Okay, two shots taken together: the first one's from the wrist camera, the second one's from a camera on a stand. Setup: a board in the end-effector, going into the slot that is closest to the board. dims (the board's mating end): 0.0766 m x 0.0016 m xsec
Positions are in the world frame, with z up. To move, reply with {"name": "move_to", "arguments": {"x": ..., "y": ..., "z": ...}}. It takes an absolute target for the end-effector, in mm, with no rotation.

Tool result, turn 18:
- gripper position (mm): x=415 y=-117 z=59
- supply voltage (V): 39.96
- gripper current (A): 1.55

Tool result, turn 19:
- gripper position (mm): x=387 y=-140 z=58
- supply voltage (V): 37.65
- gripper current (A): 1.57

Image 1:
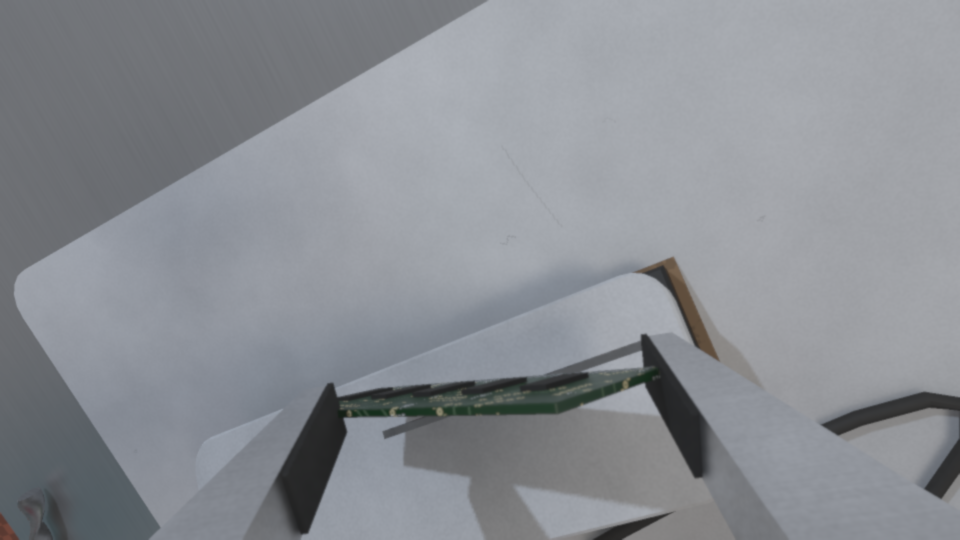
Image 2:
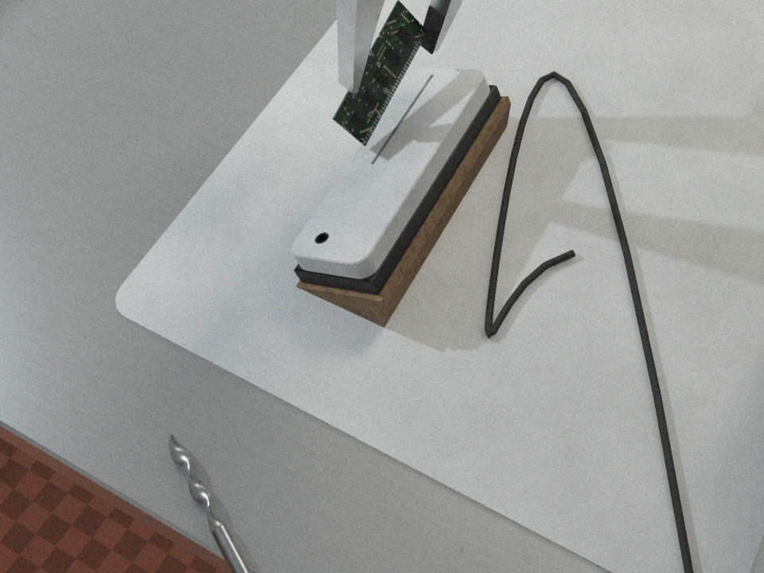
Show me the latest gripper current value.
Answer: 1.57 A
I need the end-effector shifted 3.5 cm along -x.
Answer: {"name": "move_to", "arguments": {"x": 352, "y": -140, "z": 58}}
